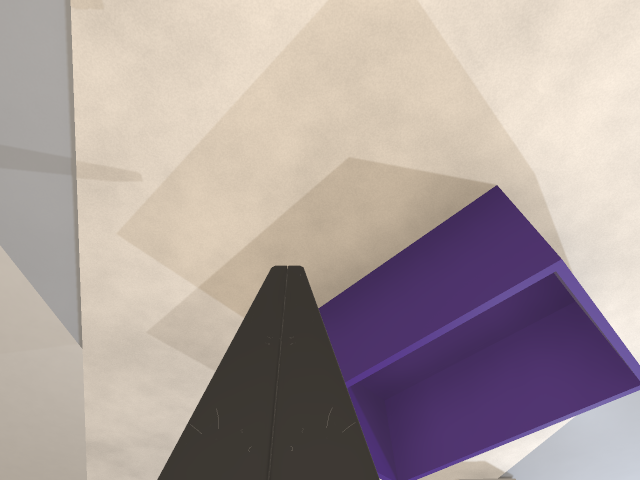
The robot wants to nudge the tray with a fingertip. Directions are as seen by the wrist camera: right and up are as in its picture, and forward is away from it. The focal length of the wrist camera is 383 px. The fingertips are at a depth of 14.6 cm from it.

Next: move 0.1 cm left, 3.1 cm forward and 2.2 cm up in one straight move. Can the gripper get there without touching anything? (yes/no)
yes

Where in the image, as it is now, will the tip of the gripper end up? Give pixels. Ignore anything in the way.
(292, 217)

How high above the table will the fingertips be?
1.6 cm
